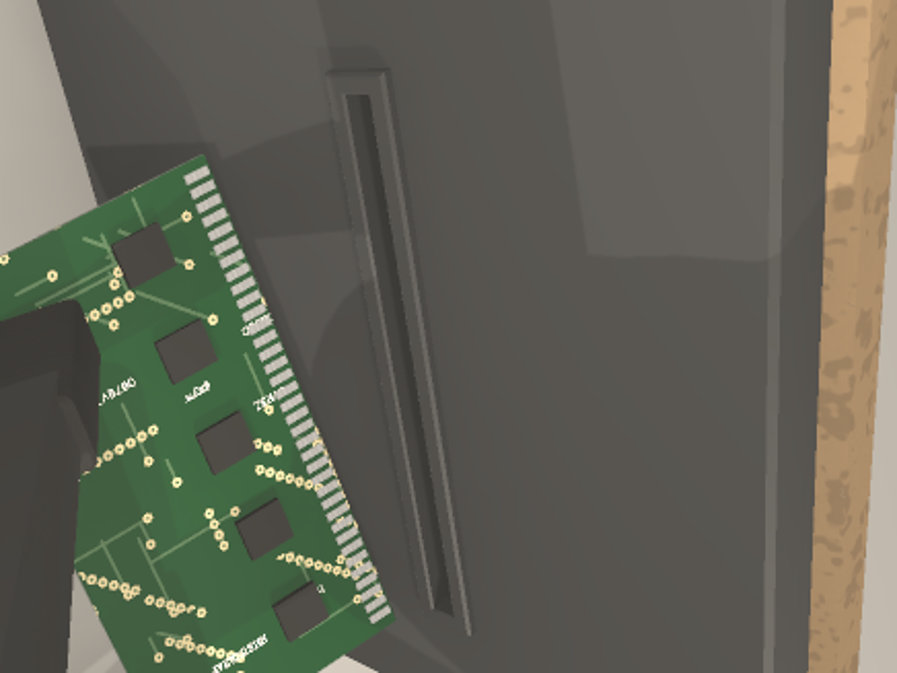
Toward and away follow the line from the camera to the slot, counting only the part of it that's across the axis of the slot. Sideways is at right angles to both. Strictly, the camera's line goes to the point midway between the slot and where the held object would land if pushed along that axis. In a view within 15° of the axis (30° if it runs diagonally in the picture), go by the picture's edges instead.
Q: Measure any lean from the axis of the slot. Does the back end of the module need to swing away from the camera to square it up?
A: No
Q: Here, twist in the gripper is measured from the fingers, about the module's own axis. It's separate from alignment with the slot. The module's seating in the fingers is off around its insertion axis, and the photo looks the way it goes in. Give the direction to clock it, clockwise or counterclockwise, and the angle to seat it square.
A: clockwise, 11°
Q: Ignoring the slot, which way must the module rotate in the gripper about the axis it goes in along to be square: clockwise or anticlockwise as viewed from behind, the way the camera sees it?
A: clockwise
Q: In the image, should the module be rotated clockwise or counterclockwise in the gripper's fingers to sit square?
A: clockwise
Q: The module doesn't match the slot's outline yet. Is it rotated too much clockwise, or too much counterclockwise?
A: It's rotated too much counterclockwise.
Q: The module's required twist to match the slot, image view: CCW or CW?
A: CW
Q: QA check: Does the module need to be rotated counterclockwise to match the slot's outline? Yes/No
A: No
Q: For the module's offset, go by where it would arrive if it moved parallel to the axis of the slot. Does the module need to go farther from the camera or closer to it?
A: Closer to the camera, by 16.0 mm.
